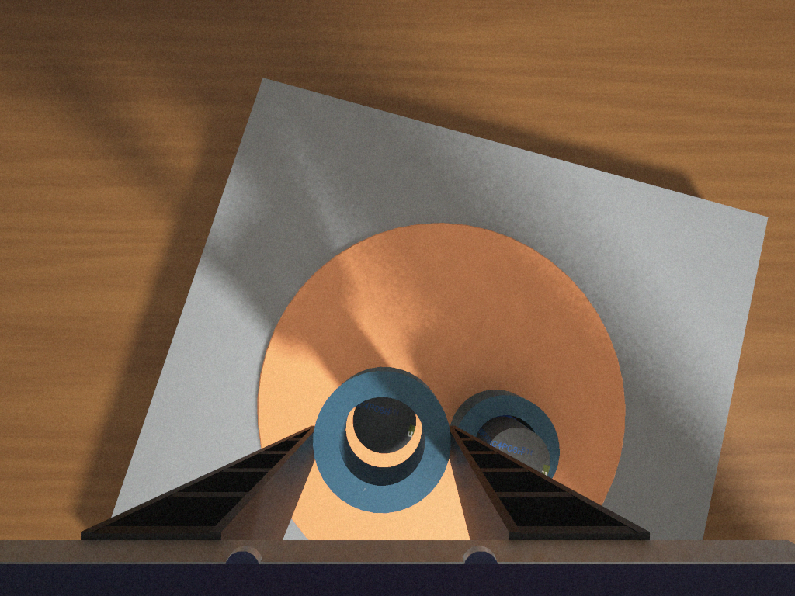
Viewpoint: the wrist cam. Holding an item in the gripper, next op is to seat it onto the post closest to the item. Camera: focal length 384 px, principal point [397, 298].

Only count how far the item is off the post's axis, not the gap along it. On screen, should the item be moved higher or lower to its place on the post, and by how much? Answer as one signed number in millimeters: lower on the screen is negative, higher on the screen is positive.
+1 mm
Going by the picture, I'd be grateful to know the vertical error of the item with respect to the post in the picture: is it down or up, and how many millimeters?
Down, 1 mm
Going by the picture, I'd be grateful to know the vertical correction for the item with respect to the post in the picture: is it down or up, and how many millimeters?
Up, 1 mm
